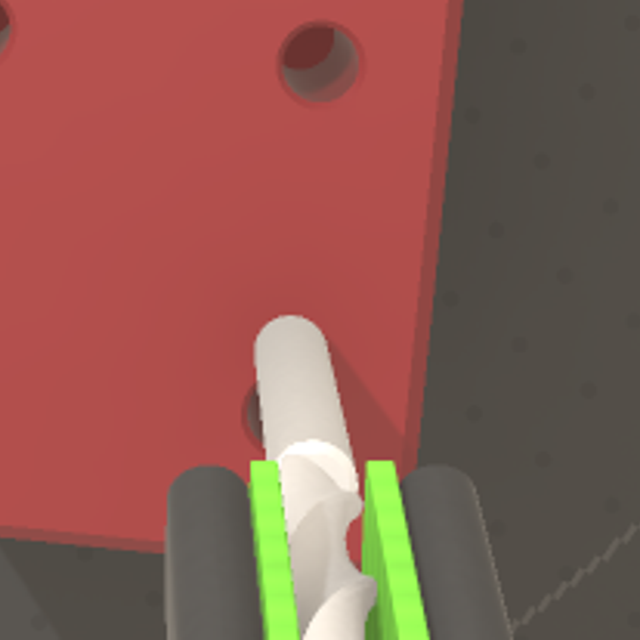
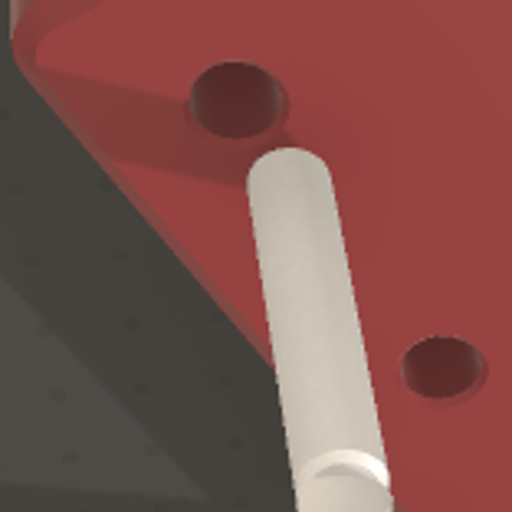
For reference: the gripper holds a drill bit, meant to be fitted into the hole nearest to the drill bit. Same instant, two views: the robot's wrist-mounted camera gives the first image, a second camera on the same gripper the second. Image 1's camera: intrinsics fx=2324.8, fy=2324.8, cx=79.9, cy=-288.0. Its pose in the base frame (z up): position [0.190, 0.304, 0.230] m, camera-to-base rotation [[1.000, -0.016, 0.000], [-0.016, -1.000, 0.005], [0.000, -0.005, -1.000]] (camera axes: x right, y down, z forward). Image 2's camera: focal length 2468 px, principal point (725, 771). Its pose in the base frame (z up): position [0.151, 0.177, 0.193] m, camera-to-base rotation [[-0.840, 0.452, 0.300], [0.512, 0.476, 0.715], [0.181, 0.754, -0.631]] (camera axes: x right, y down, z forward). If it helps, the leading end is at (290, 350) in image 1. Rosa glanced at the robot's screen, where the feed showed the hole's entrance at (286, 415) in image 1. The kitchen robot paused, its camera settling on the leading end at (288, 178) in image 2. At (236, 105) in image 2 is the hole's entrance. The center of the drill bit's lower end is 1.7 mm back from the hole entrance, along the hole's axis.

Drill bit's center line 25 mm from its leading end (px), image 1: (309, 459)
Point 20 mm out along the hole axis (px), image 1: (313, 506)
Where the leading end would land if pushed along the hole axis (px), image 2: (286, 162)
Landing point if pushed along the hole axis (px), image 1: (288, 343)
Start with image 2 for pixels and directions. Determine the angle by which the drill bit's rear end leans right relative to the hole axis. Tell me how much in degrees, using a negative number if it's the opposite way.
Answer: 2
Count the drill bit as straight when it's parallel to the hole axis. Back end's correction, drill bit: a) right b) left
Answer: b
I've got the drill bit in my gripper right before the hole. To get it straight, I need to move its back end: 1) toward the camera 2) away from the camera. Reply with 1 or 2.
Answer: 2
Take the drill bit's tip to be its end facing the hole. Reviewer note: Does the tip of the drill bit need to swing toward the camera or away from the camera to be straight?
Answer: The tip needs to swing 2° toward the camera.
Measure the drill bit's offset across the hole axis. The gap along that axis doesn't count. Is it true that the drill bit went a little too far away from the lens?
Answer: Yes
